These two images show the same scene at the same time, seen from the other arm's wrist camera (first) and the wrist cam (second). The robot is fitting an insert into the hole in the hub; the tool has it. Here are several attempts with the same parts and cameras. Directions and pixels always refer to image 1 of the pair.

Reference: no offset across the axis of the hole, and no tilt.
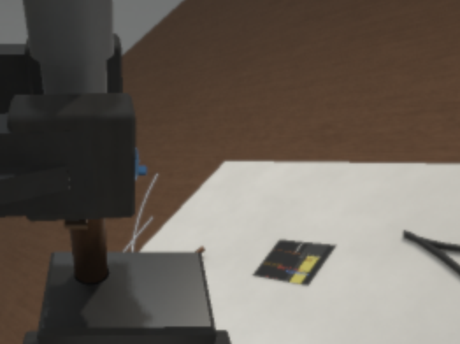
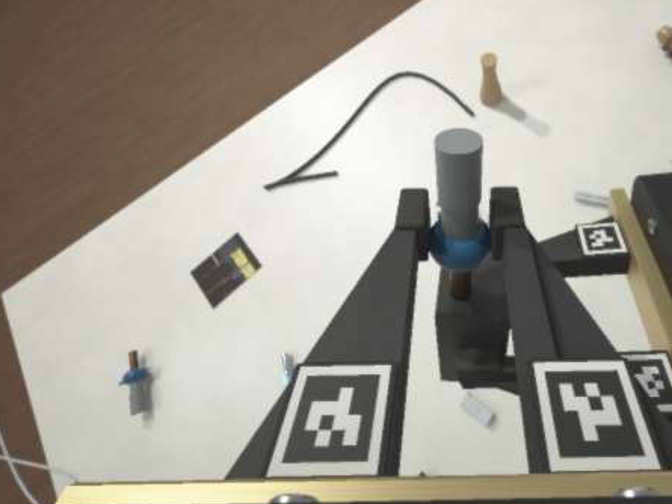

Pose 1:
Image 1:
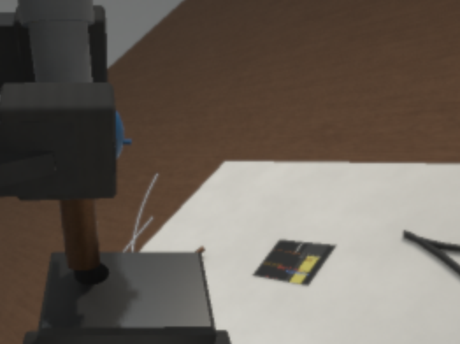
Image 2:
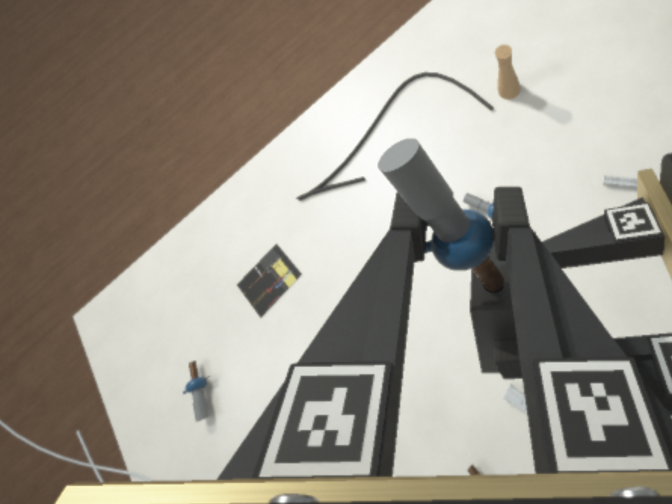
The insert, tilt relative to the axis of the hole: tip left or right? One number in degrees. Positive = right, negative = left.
0.6
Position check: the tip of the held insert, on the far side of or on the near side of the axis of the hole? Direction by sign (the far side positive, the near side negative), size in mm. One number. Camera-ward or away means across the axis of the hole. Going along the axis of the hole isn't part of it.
-0.3
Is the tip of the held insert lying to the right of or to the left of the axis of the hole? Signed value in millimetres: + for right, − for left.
-1.3
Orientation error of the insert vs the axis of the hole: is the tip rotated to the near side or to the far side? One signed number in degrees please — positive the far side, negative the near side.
-19.7

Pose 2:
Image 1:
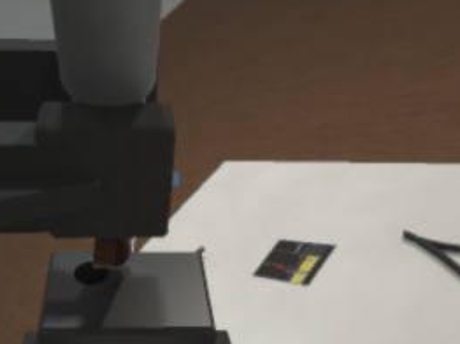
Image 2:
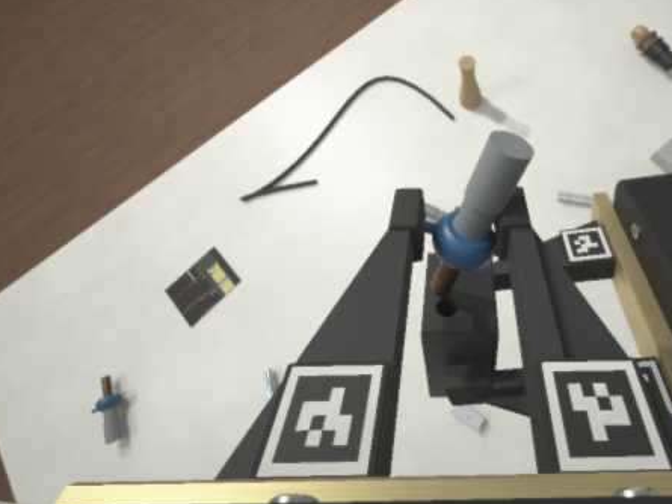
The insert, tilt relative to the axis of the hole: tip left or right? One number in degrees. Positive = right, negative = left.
0.5
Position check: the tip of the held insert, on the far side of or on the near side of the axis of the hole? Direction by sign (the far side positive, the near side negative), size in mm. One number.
1.8
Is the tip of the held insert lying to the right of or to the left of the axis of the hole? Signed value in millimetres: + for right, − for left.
4.5
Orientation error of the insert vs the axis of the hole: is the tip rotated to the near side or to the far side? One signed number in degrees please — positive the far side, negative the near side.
19.5

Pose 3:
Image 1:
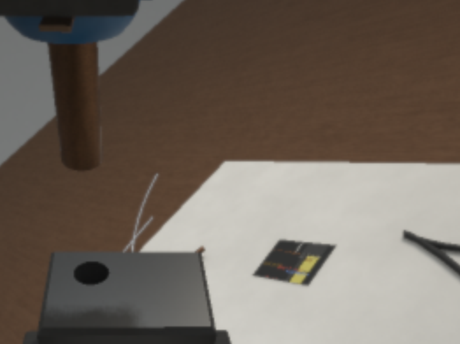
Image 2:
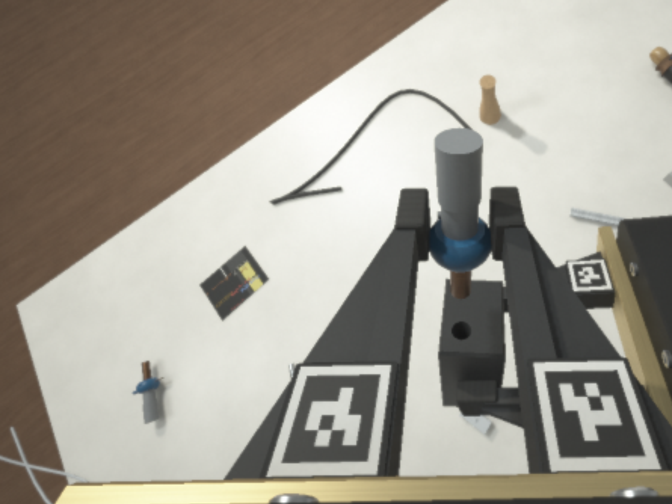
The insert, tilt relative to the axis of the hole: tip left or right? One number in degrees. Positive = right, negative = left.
-0.2
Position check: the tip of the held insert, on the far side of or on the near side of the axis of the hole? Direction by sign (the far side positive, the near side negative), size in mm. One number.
0.0
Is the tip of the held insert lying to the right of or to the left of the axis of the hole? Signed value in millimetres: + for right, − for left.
0.1
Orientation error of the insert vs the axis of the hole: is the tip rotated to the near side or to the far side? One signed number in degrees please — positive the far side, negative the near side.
-0.1
